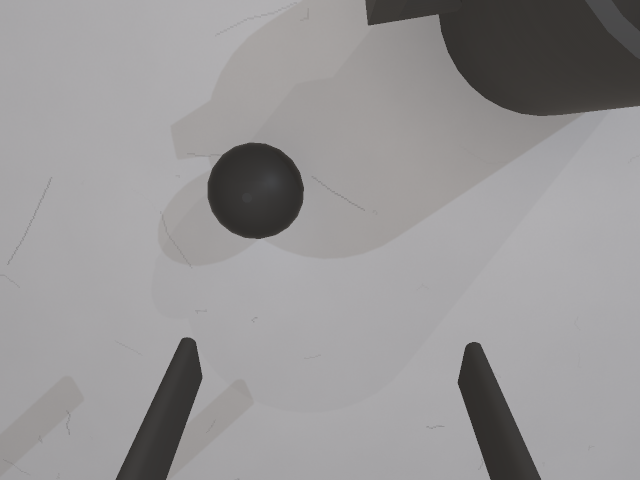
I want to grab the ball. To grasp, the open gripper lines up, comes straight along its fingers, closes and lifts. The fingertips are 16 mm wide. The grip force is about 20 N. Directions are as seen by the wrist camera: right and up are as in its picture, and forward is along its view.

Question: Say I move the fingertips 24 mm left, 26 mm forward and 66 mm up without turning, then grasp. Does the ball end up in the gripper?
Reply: No.

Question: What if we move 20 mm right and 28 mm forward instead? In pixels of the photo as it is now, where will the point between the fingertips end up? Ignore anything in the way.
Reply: (389, 335)

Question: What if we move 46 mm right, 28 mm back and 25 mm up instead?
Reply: (577, 271)
